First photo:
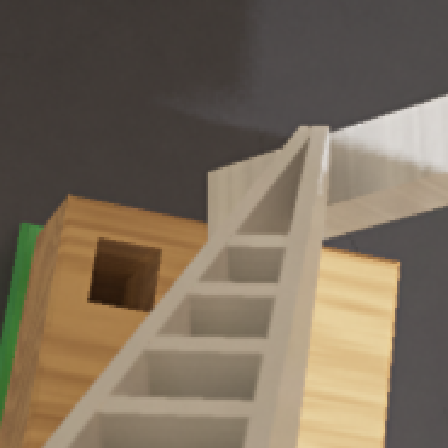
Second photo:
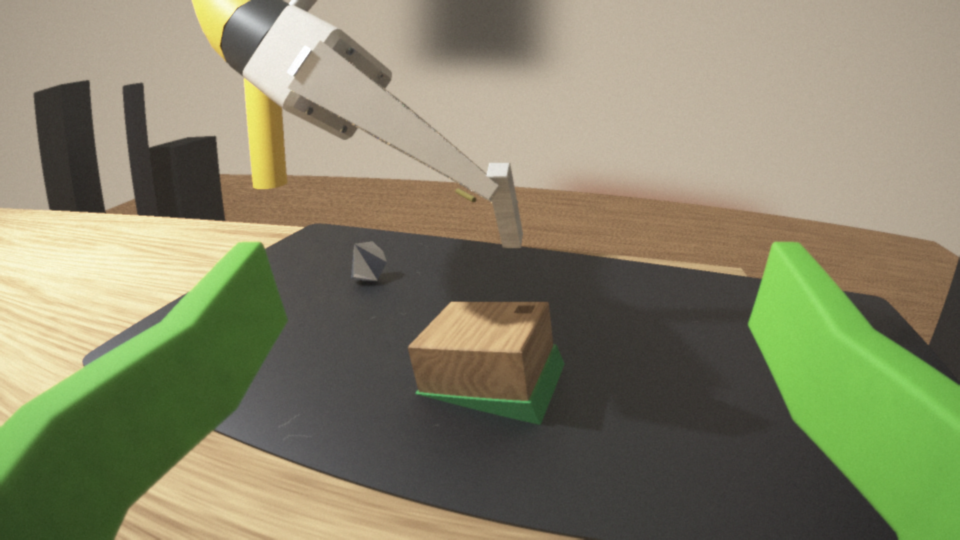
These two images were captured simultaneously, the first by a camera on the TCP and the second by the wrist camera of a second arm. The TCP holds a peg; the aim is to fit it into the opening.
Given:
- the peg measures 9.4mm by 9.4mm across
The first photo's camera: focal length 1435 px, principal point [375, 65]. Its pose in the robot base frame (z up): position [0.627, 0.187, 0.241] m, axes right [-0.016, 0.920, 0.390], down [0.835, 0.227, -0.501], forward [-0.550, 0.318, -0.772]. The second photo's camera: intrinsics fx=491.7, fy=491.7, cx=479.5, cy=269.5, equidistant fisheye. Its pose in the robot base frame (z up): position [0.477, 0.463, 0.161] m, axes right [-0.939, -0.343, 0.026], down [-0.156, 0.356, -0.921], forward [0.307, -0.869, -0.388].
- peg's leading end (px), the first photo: [229, 216]
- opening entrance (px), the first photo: [125, 275]
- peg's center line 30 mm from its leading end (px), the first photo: [422, 158]
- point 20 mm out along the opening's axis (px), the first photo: [157, 246]
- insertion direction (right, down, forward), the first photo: [-0.38, 0.33, 0.86]
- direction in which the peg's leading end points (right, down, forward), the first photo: [-0.83, 0.28, 0.48]
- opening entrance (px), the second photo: [524, 309]
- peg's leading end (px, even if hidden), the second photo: [513, 241]
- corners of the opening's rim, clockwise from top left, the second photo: [518, 305], [536, 305], [531, 313], [513, 313]
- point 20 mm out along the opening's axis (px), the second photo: [520, 275]
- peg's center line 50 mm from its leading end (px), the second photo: [498, 169]
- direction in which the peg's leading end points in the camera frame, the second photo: [0.18, 0.58, 0.79]
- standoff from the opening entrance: 40.6 mm
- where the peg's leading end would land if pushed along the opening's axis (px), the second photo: [522, 312]
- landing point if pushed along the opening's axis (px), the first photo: [153, 279]
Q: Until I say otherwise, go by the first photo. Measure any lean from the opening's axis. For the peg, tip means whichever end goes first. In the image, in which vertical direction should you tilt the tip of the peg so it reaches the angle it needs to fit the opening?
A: Up
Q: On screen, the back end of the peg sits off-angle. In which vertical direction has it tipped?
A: Up
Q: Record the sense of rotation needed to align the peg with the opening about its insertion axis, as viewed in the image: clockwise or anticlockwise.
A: clockwise
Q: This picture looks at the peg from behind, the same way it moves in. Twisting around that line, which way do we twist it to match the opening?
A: Clockwise.
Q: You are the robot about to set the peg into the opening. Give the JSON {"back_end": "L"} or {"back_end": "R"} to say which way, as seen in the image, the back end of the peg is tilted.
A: {"back_end": "R"}
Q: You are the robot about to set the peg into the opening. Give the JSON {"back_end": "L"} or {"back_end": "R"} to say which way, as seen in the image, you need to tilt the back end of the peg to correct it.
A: {"back_end": "L"}
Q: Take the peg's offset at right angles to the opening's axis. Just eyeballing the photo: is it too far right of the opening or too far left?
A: It's too far right.
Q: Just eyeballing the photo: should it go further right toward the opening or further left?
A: It should go further left.
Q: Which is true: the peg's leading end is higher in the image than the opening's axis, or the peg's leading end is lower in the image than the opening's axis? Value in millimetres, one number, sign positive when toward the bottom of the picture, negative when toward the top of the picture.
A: 0.3
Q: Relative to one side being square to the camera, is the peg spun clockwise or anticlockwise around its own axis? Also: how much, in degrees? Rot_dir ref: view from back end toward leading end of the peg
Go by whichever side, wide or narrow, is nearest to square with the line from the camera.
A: clockwise, 26°
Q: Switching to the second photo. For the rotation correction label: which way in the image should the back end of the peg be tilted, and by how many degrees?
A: Right, 2°
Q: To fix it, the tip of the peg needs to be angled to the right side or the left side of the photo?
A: It needs to be angled to the left side.
